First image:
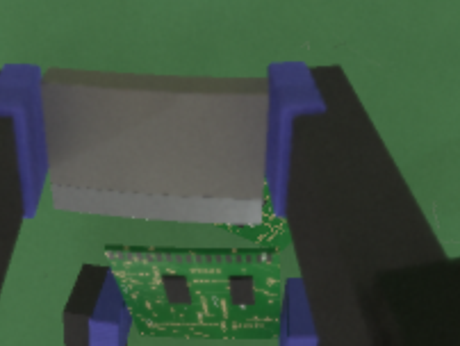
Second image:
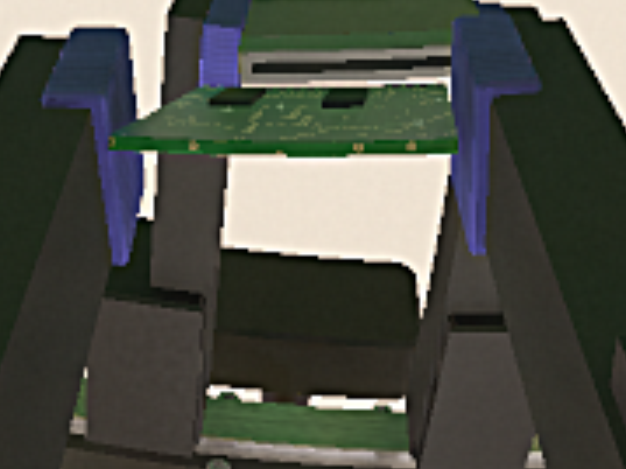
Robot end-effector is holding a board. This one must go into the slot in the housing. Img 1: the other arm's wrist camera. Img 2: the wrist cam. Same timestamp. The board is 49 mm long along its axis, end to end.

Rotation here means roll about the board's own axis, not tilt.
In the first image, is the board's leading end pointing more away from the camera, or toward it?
Toward
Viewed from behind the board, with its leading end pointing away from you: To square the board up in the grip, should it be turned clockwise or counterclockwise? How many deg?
Counterclockwise, 1 degree
